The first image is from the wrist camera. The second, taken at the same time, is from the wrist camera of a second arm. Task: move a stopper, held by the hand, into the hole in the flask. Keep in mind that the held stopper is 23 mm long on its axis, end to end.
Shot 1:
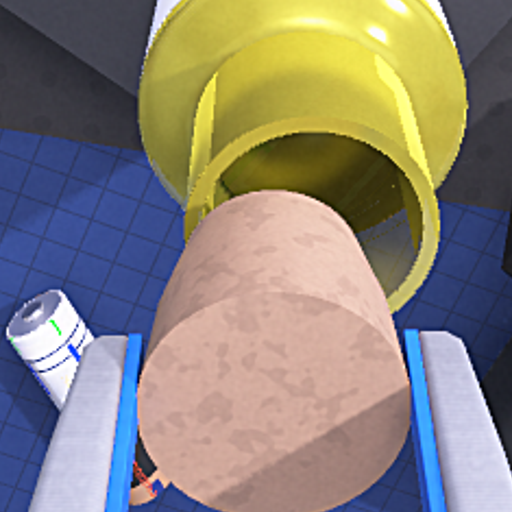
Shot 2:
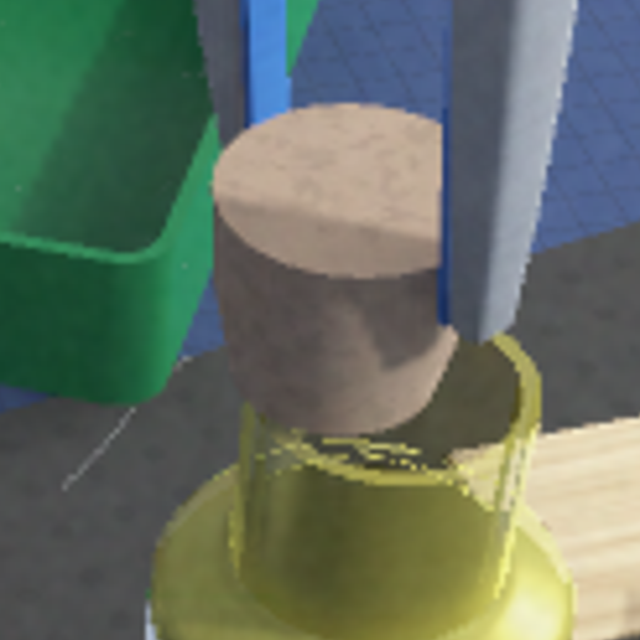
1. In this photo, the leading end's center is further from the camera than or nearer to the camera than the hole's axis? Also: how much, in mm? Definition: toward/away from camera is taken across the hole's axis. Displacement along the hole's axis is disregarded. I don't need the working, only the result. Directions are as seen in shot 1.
further, 4.0 mm
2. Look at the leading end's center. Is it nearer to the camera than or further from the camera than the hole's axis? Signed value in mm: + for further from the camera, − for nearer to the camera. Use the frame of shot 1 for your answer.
4.0
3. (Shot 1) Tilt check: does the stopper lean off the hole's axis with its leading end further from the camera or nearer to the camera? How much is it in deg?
nearer, 0.4°
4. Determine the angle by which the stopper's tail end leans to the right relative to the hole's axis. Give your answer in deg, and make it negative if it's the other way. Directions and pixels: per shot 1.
-0.3
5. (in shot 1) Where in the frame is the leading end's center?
(272, 269)
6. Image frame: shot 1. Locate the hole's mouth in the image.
(312, 231)
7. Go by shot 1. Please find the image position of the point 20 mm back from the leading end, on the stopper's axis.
(273, 388)
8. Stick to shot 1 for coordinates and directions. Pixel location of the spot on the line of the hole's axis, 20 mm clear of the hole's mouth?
(320, 342)
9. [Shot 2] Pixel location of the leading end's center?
(333, 366)
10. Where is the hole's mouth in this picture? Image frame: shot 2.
(393, 385)
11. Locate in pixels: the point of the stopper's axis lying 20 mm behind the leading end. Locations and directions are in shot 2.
(351, 212)
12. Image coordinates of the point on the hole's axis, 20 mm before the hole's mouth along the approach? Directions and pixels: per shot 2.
(417, 232)
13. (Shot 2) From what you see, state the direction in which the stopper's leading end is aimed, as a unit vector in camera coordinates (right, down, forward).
[0.04, 0.66, 0.75]
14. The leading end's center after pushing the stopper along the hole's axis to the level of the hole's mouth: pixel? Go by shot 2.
(332, 376)
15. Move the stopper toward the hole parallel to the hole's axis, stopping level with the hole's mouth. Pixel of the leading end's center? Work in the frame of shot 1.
(272, 262)
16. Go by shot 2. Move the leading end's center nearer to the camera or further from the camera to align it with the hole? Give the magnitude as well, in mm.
nearer, 0.3 mm
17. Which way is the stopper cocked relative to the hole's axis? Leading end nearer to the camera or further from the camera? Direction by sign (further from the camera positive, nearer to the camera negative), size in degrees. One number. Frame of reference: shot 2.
0.1
